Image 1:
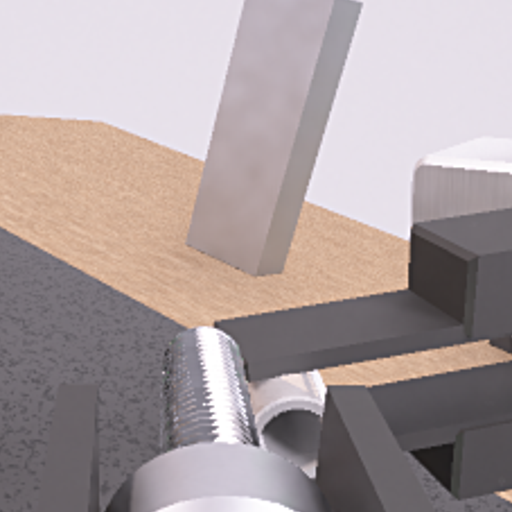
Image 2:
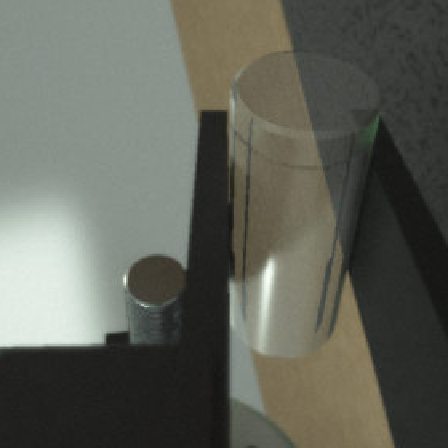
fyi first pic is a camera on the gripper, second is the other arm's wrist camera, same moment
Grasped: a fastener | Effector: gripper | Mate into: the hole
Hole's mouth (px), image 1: [295, 441]
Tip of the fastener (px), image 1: [202, 362]
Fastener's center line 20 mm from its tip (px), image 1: [207, 430]
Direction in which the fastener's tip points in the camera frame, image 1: [0.03, -0.40, 0.91]
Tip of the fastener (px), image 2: [155, 278]
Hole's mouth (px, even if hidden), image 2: [281, 309]
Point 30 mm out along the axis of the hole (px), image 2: [269, 421]
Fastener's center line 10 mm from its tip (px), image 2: [157, 315]
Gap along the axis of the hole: 10.6 mm
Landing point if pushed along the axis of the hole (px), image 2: [151, 232]
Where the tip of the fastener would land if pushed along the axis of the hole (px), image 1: [197, 332]
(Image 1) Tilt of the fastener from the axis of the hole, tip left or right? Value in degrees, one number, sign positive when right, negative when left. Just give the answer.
1
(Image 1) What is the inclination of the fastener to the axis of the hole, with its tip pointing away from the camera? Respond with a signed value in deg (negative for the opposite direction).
2
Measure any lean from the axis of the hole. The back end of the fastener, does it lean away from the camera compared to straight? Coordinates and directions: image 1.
No
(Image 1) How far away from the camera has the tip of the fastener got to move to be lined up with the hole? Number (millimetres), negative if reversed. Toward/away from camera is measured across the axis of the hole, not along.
19.9
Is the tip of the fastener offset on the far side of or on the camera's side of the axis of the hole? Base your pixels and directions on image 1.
Camera's side
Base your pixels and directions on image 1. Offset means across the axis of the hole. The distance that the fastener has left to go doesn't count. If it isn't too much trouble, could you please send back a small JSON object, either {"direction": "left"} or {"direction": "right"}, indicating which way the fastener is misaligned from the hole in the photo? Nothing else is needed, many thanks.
{"direction": "left"}
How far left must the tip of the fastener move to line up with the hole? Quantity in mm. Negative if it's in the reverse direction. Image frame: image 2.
-17.7
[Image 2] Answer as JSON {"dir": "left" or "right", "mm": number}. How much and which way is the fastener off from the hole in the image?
{"dir": "left", "mm": 17.7}
